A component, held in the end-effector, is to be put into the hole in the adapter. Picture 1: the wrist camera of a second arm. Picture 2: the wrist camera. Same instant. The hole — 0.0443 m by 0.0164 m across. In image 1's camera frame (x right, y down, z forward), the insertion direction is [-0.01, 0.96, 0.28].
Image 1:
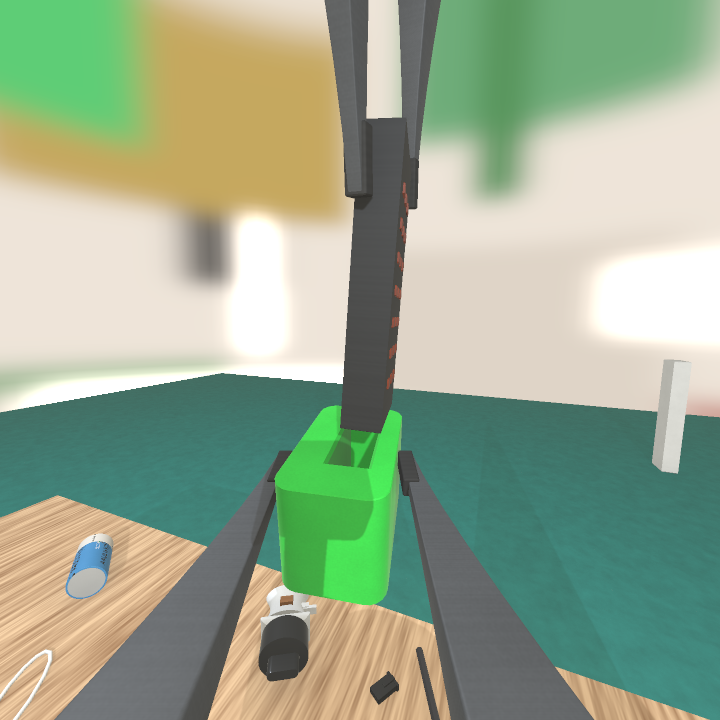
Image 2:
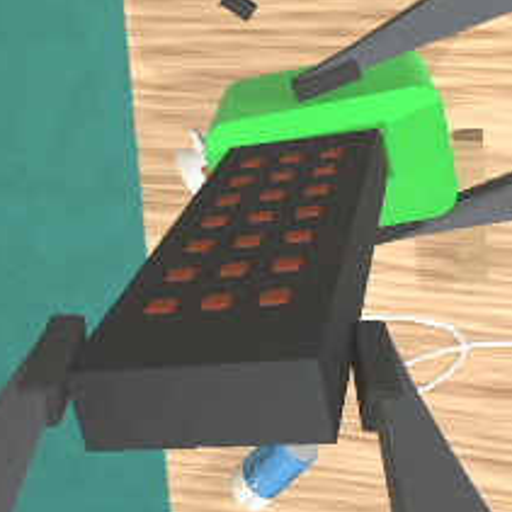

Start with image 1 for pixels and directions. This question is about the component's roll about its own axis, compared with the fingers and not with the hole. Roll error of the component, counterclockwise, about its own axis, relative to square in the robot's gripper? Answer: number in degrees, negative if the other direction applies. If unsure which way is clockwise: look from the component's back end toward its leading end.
14
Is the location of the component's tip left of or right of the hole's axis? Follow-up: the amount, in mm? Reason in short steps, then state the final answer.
Leading end at [369, 414], hole at [358, 436]
Gap along the axis ≈ 10.9 mm
Pushed straight in, it lands at [369, 436]
Its miss has a component of 10.7 px right
Scale that way ≈ 2.23 px/mm
Offset = 10.7 / 2.23 = 4.8 mm
Final answer: right, 4.8 mm
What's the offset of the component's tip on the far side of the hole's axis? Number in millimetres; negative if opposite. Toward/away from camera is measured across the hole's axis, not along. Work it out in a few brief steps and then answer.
Image 1: leading end at [369, 414], hole at [358, 436]
Image 2: leading end at [307, 163], hole at [313, 163]
Let g be the gap along the axis, d the offset away from image 1's camera, and s the offset to the right in image 1
s ≈ 4.8 mm
In image 1 it looks 9.4 mm out along the axis: 0.88 g + 0.48 d - 0.01 s = 9.4
In image 2 it looks -1.6 mm across the axis (right is positive): -0.92 d - 0.39 s = -1.6
Solving: g = 10.9 mm, d = -0.3 mm
Final answer: -0.3
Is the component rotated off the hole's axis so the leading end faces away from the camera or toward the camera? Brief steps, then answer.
If it were straight, the component would be seen about 65° from end-on
It's seen about 73° from end-on
Its back end leans 73 - 65 = 8° away from the camera, so its leading end points toward the camera
Final answer: toward
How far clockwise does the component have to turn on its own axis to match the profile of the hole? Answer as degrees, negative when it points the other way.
-1
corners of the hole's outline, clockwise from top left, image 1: [350, 414], [382, 416], [368, 466], [327, 462]
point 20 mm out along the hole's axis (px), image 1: [358, 394]
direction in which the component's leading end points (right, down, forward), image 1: [-0.07, 0.99, 0.14]
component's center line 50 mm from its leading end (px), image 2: [270, 243]
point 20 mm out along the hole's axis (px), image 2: [312, 191]
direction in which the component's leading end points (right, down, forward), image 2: [0.20, -0.28, 0.94]
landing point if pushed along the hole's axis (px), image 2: [308, 149]
